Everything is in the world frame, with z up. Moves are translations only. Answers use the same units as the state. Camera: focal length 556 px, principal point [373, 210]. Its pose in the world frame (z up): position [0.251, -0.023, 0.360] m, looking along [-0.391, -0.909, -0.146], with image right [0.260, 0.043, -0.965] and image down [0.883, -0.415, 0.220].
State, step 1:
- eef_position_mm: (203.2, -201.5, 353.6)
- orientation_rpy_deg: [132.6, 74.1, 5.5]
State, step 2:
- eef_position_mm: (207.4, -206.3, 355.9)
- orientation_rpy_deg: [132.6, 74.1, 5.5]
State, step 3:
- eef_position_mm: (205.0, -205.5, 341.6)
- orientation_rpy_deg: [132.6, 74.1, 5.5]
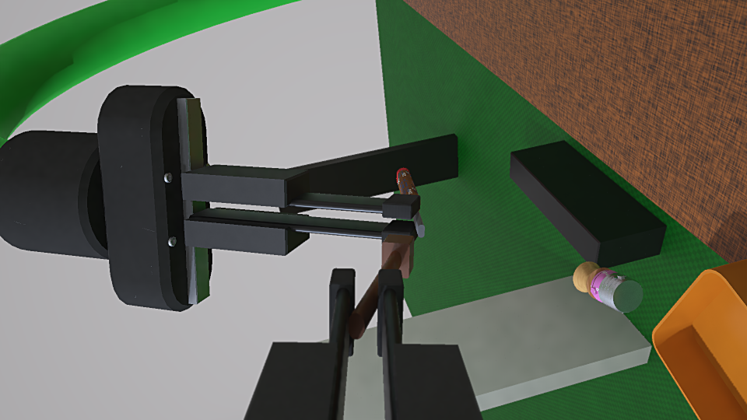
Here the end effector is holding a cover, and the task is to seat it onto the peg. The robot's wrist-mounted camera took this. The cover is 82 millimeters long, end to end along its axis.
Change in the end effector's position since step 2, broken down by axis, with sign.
(-2.4, 0.8, -14.3)

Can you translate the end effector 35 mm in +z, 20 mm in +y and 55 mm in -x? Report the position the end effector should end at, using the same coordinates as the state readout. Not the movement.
(150.0, -185.5, 376.6)

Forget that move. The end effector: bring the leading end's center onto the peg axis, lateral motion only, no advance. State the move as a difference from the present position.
(-1.5, 3.6, -10.8)
